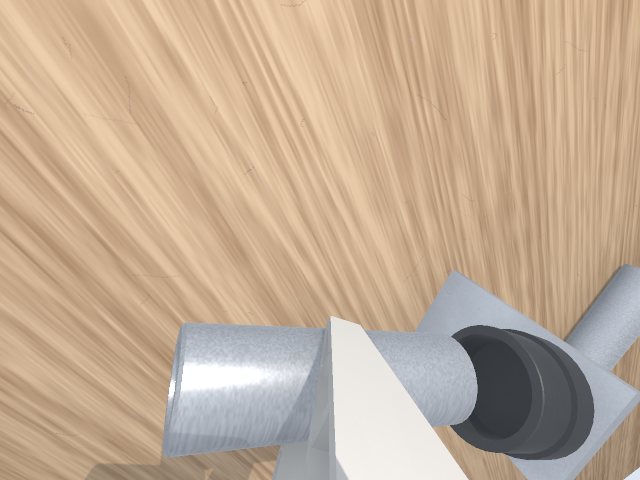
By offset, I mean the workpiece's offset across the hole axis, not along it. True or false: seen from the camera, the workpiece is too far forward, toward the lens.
False

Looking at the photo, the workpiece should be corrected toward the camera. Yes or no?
Yes

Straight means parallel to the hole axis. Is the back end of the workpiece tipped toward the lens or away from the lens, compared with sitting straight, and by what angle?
Away from the lens, 6°

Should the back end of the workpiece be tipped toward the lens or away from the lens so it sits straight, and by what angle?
Toward the lens, 6°

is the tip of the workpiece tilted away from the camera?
no

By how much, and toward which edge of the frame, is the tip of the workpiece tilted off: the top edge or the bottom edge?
9° toward the top edge

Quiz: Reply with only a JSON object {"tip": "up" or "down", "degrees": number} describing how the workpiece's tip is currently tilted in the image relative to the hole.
{"tip": "up", "degrees": 9}

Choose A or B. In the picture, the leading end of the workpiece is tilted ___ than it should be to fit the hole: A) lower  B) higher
B
